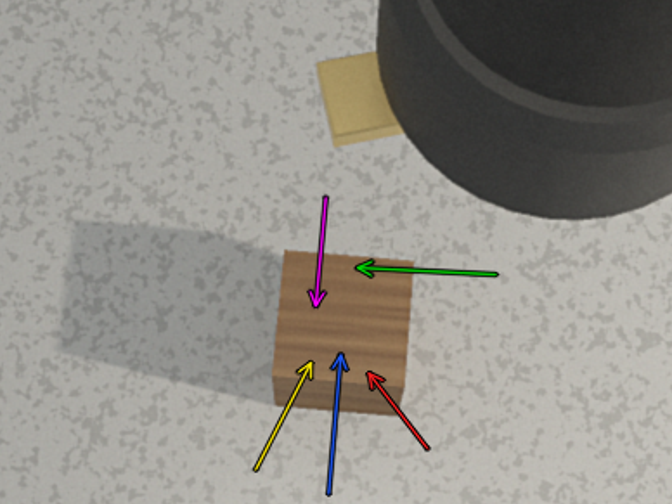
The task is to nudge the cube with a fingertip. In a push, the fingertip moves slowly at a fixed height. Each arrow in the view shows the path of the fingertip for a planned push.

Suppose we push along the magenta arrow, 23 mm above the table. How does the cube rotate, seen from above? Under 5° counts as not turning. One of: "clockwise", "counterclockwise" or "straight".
counterclockwise
